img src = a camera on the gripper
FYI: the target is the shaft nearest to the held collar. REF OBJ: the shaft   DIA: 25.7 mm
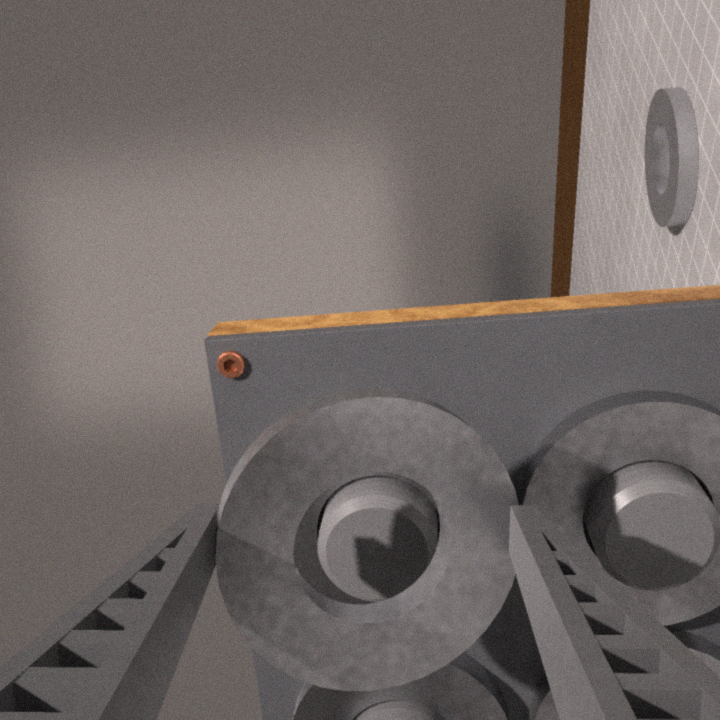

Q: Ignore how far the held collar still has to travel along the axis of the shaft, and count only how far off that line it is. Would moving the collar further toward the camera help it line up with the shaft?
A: No

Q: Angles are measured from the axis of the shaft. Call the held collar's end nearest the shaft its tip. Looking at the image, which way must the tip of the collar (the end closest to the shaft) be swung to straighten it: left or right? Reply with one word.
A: right

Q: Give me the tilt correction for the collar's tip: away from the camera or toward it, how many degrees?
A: Toward the camera, 8°

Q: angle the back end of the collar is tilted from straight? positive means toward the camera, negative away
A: +8°

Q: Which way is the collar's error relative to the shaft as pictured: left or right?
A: Left

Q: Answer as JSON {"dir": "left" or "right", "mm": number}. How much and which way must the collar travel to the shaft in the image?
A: {"dir": "right", "mm": 2.6}
